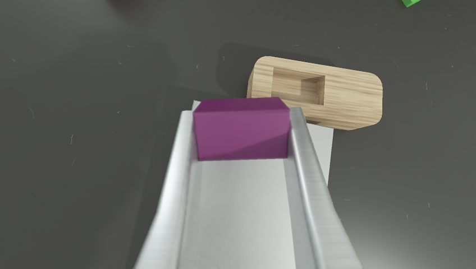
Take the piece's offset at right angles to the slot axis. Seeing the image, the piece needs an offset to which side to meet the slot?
The right
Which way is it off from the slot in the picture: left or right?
Left
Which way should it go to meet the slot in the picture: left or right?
Right
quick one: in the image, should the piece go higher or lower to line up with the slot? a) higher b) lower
a
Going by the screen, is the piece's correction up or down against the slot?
The correction is up on the screen.
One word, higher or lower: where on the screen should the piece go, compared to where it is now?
higher
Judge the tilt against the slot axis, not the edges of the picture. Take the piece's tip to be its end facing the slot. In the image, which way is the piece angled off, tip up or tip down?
Tip up
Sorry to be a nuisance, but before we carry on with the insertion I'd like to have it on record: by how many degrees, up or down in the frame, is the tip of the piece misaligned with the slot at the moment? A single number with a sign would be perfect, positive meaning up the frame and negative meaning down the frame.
+28.6°
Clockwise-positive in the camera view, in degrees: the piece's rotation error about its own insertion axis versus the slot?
-10.1°
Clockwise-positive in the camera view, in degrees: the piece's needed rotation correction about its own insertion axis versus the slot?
10.1°
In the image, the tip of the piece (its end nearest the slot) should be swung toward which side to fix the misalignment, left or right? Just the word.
left
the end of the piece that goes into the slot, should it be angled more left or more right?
left
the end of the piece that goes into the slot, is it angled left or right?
right
